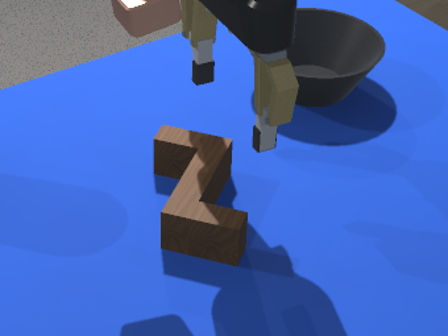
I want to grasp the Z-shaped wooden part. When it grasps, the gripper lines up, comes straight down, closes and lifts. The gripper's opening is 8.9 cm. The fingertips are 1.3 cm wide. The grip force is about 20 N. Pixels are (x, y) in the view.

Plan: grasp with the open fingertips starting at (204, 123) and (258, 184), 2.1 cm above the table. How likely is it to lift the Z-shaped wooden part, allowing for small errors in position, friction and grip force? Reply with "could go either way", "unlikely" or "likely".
unlikely
